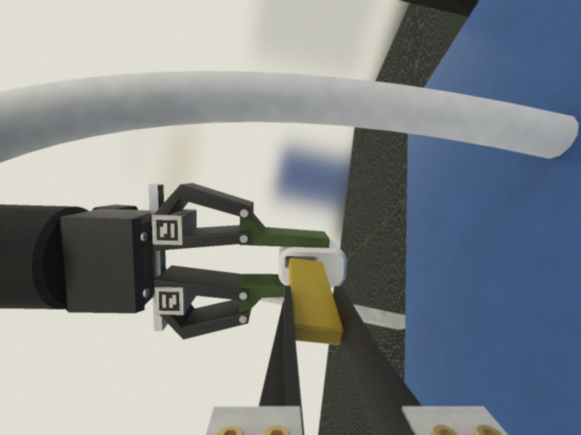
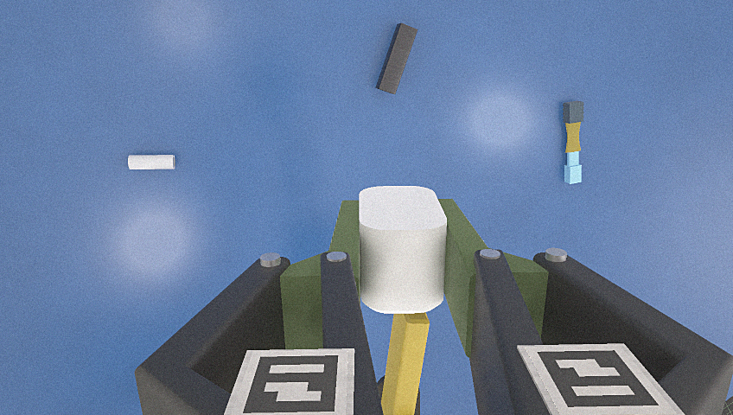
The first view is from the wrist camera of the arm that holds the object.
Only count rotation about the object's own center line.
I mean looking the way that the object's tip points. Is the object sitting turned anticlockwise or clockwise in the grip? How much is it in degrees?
clockwise, 6°
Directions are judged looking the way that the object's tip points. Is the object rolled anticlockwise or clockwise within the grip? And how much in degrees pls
clockwise, 6°
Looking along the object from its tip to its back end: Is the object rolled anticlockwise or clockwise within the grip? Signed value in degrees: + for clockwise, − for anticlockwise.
-6
